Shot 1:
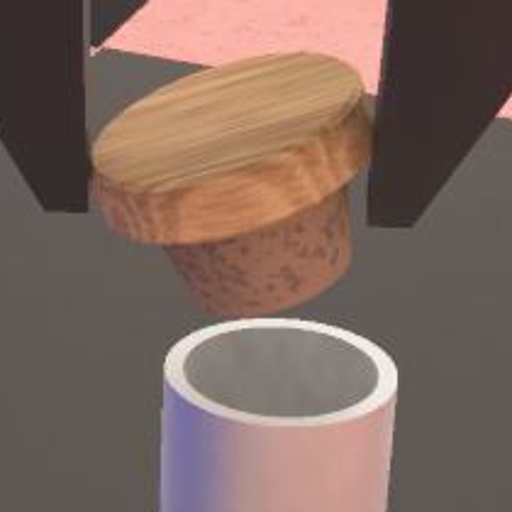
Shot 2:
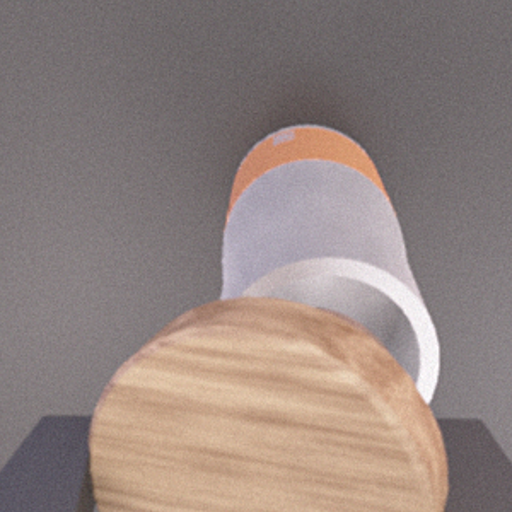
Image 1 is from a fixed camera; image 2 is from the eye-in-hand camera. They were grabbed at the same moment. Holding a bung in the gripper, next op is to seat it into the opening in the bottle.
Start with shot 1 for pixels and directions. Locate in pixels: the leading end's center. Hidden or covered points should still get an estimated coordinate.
(272,275)
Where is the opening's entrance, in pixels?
(281,370)
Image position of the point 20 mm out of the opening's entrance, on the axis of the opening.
(287,260)
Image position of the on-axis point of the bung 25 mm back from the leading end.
(229,138)
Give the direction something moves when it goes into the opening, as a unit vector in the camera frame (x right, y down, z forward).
[-0.03, 0.84, 0.54]
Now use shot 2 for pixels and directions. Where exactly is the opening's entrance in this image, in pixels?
(326,365)
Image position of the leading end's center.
(317,387)
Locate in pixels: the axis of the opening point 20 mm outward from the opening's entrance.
(333,427)
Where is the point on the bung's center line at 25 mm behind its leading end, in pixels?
(261,482)
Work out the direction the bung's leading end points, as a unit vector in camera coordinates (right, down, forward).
[0.28, -0.25, 0.93]
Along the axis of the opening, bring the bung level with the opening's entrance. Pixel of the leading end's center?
(313,343)
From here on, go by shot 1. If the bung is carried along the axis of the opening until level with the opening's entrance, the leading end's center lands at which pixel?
(267,358)
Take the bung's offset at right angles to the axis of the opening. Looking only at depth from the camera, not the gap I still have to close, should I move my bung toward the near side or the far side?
Toward the near side.
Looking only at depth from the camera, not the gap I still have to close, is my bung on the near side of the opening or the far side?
It's on the far side.
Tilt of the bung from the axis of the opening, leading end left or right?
Right
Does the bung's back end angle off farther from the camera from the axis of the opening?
No
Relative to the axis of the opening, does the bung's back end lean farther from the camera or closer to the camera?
Closer
